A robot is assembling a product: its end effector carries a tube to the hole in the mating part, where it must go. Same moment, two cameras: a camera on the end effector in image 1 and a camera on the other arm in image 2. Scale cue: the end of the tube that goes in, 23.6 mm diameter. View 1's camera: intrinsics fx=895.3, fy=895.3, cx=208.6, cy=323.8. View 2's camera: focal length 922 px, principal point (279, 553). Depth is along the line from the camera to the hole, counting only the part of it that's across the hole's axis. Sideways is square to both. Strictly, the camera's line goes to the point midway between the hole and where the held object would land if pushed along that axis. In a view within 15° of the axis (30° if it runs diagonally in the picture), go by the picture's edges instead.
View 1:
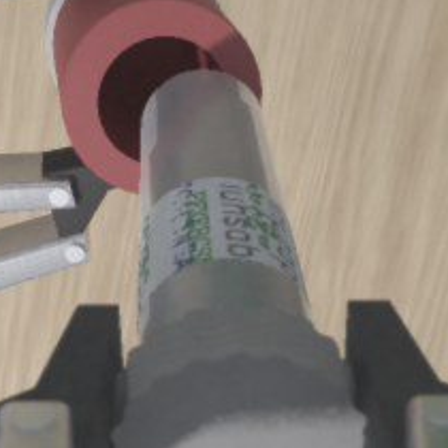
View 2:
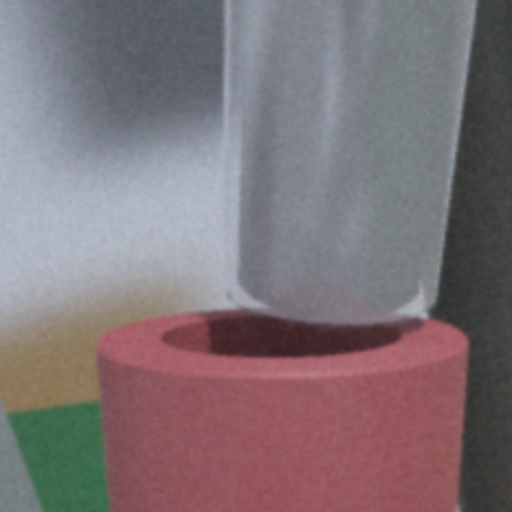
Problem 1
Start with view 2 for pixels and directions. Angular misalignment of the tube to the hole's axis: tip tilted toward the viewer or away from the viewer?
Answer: away

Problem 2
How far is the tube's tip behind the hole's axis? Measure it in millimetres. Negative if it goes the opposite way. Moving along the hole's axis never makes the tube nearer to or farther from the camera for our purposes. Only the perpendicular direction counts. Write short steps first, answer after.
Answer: View 2: tip at (327, 299), hole at (281, 334)
View 1: tip at (202, 126), hole at (163, 103)
Let g be the gap along the axis, d the offset away from view 2's camera, and s the offset to the right in view 2
s ≈ 5.0 mm
In view 2 it looks 3.7 mm out along the axis: 0.99 g + 0.17 d = 3.7
In view 1 it looks 4.9 mm across the axis (right is positive): 0.96 d - 0.27 s = 4.9
Solving: g = 2.6 mm, d = 6.5 mm
=> 6.5

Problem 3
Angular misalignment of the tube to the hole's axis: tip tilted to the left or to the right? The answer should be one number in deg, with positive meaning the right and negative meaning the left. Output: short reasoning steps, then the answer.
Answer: Tip at (327, 299)
20 mm back along its center line: (342, 101)
If it were straight, that would be at (329, 100)
The difference has a component of 12.1 px to the right
At about 9.86 px/mm, that's 12.1 / 9.86 = 1.2 mm
Its rear end leans asin(1.2 / 20) = 3° that way, so its tip points to the left
=> -3

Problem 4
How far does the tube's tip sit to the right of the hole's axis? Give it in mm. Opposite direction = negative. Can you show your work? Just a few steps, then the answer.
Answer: Tip at (327, 299), hole at (281, 334)
Gap along the axis ≈ 2.6 mm
Pushed straight in, it lands at (327, 323)
Its miss has a component of 45.7 px to the right
Scale that way ≈ 9.14 px/mm
Offset = 45.7 / 9.14 = 5.0 mm
=> 5.0
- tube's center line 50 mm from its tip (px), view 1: (218, 266)
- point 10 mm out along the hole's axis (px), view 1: (171, 120)
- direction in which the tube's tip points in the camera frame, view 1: [-0.05, -0.59, 0.80]
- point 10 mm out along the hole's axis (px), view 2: (280, 234)
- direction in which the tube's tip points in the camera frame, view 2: [-0.05, 0.85, 0.52]
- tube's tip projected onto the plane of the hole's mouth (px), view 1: (200, 122)
